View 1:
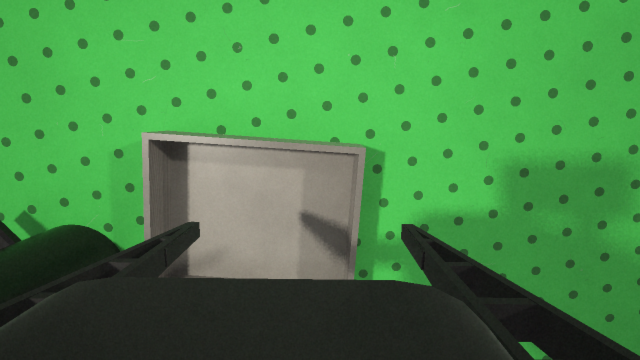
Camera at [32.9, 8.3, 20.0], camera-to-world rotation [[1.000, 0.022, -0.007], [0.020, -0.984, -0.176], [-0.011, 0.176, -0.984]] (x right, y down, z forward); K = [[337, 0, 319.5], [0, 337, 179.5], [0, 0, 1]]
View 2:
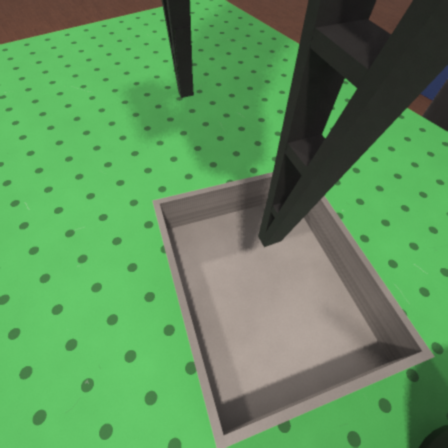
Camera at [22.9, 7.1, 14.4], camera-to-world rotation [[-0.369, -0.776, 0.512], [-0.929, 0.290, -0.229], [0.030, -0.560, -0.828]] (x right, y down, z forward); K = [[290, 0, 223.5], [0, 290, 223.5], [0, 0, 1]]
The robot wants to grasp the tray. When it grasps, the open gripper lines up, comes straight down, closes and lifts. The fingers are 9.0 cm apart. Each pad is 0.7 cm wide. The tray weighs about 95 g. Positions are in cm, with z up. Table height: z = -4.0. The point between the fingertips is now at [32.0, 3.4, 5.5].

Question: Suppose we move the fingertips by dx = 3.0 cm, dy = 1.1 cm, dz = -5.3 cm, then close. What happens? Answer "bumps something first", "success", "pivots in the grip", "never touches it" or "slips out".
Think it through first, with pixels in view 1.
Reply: Open fingertips: [280, 184] and [431, 185]
Their height above the table: 4.2 cm
Way in: clear.
Between the pads: nothing. They close 0.8 cm short of it.
Answer: never touches it
